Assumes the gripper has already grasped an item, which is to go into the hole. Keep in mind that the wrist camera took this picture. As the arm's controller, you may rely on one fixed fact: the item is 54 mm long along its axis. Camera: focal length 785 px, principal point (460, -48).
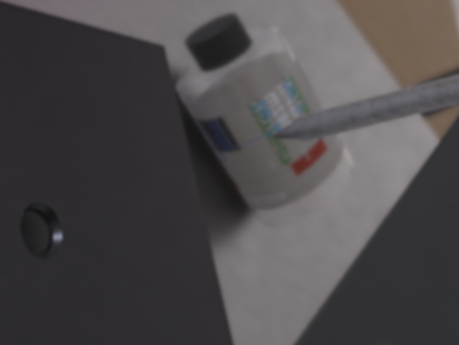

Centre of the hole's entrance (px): (41, 230)
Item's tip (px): (273, 136)
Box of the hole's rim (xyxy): [24, 207, 58, 253]
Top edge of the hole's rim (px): (34, 207)
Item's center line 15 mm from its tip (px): (371, 111)
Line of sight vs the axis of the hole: 53°
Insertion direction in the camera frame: [-0.92, 0.38, 0.09]
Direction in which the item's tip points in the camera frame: [-0.90, 0.28, 0.32]
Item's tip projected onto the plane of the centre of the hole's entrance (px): (42, 228)
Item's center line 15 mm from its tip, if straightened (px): (376, 94)

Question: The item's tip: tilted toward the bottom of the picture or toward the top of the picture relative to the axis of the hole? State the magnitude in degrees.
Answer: 6° up

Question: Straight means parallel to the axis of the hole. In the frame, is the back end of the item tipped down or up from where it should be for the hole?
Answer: down

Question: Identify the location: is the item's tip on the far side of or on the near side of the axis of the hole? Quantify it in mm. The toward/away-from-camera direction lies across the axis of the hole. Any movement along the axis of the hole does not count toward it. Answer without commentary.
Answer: 0.2 mm to the far side

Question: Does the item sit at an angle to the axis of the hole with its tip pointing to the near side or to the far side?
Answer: Far side
